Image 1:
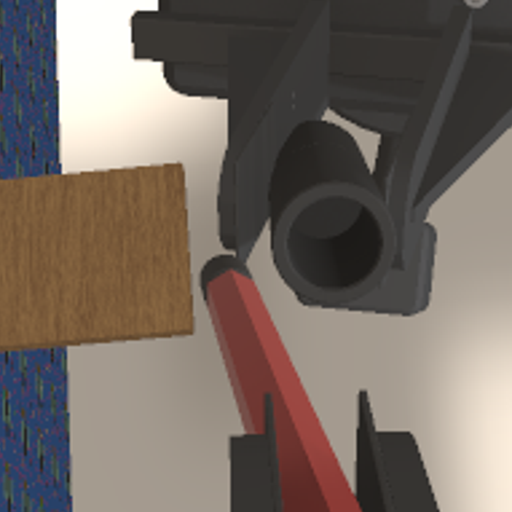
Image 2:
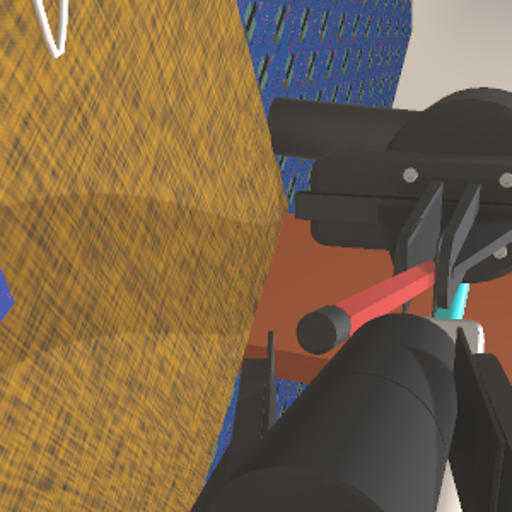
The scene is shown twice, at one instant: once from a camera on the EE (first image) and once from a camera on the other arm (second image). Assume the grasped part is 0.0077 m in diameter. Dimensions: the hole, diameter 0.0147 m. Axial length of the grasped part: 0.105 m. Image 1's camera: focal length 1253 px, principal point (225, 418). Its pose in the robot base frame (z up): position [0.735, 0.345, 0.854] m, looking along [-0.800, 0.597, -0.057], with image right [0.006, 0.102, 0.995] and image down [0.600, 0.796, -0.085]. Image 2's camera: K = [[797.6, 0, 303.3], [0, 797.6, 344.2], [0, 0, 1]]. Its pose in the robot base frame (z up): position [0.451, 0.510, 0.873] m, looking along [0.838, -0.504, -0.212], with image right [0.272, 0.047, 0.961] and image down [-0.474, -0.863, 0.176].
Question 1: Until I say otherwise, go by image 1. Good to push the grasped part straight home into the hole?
Not yet. Swing the grasped part's back end 7° left, pivoting on its leading end. Move the grasped part 17 mm right and 2 mm up in the image. Then push it straight in.
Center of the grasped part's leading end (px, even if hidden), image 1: (224, 277)
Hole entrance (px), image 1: (333, 244)
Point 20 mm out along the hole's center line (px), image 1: (341, 278)
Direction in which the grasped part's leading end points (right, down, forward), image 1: [-0.09, -0.35, 0.93]
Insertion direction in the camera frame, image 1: [0.02, -0.37, 0.93]
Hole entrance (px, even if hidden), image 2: (401, 373)
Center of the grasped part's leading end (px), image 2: (314, 334)
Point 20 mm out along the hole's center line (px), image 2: (415, 344)
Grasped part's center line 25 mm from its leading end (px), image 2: (356, 312)
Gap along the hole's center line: 11 mm
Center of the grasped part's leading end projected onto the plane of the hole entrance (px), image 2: (297, 349)
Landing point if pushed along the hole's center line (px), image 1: (225, 259)
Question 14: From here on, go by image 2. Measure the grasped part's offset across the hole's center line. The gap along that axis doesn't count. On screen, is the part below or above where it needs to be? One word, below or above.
above
